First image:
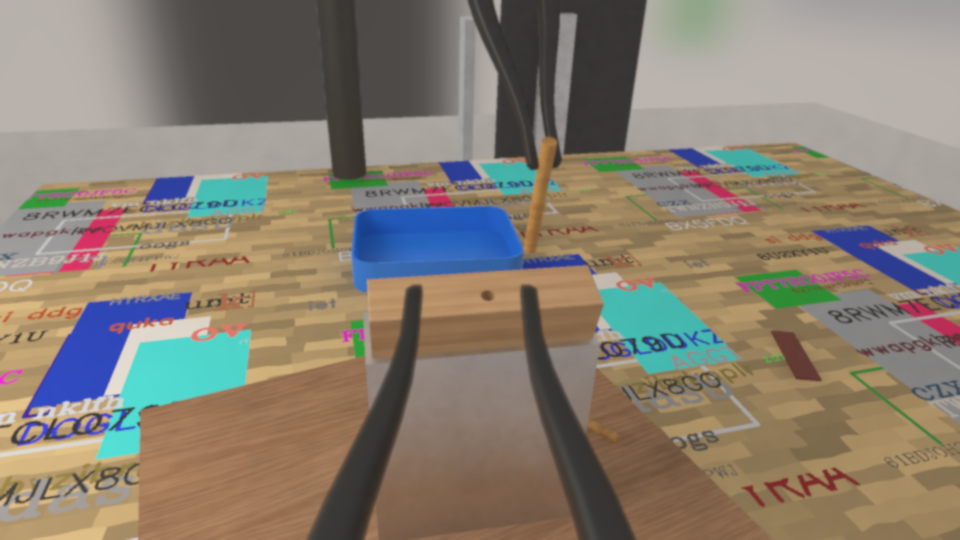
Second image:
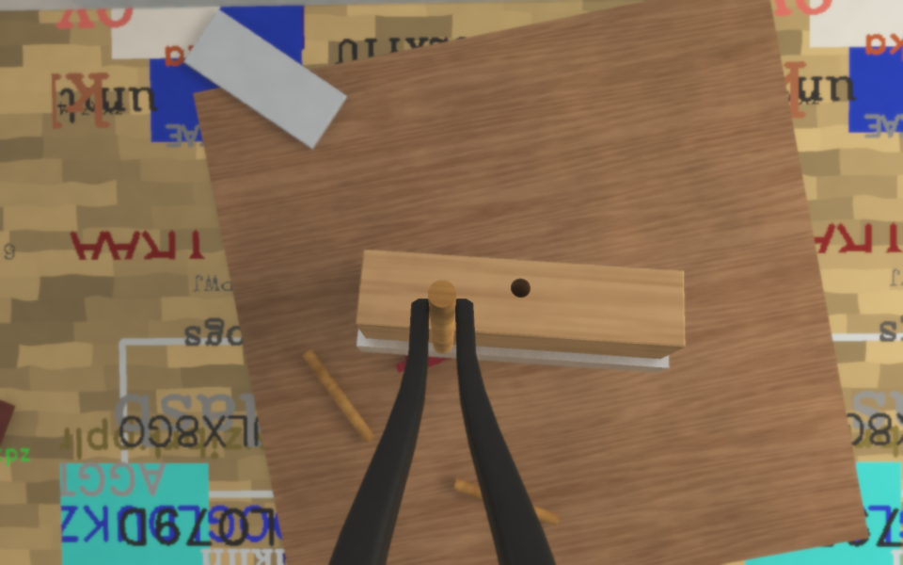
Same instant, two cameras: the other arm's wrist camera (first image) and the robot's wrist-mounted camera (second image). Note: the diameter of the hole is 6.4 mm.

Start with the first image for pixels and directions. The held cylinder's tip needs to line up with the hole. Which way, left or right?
Left
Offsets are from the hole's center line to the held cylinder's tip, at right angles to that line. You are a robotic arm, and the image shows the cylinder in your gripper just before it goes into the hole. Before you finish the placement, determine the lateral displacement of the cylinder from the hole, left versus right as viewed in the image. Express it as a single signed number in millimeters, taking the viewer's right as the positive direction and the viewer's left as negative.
+15.7 mm
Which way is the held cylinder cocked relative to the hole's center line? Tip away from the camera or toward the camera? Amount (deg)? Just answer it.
Away, 1 degree
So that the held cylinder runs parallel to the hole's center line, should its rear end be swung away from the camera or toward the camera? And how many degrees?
Away, 1 degree
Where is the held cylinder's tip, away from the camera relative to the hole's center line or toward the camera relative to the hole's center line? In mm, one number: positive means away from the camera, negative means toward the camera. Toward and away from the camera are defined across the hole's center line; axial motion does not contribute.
27.4
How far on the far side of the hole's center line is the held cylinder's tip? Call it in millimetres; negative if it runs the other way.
27.4
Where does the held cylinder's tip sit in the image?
x=530, y=248
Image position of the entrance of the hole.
x=487, y=295
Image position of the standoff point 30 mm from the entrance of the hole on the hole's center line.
x=494, y=246
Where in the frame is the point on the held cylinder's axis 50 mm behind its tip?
x=545, y=160
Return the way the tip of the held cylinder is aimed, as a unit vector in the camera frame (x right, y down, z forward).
[-0.07, 0.70, 0.71]
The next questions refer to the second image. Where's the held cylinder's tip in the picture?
x=442, y=343
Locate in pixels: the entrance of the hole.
x=520, y=288
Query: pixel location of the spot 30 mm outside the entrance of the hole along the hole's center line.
x=531, y=260
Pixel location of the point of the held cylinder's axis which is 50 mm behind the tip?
x=442, y=303
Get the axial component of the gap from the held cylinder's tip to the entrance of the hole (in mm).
7.4 mm
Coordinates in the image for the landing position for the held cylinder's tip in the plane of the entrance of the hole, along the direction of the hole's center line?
x=443, y=347
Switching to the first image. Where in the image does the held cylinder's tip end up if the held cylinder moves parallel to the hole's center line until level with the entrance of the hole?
x=527, y=260
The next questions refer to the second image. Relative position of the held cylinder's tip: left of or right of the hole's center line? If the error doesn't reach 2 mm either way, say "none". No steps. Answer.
Left
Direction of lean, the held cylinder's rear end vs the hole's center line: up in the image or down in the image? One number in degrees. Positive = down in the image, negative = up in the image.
-1
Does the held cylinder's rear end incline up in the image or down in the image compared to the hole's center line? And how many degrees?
Up, 1 degree
